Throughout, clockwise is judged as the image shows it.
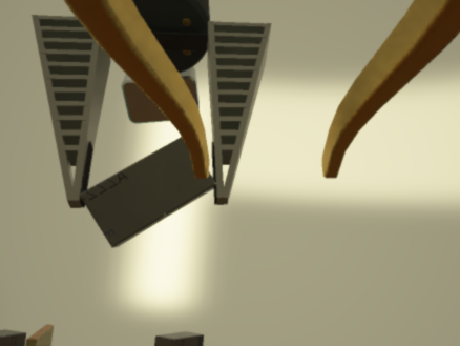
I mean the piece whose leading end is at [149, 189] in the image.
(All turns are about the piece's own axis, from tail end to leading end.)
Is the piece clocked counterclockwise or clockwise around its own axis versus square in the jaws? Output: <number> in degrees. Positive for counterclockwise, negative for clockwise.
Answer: 30
